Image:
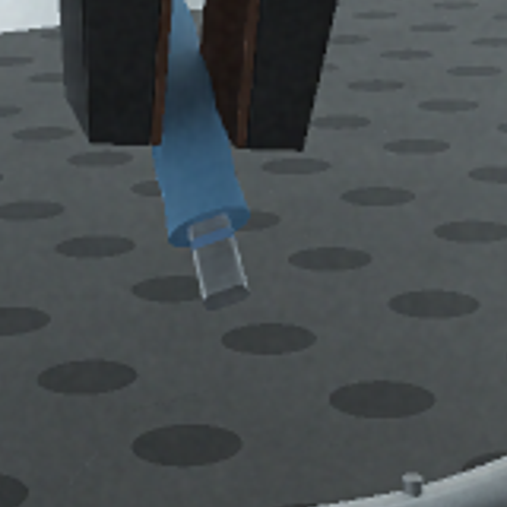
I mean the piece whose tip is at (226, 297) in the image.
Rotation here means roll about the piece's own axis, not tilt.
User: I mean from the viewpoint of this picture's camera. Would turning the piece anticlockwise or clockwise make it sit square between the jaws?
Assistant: clockwise

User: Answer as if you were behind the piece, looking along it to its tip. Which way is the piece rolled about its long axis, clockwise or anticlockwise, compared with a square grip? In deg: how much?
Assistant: 26 degrees clockwise

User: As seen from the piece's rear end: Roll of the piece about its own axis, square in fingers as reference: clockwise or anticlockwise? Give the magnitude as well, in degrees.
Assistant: 26 degrees clockwise
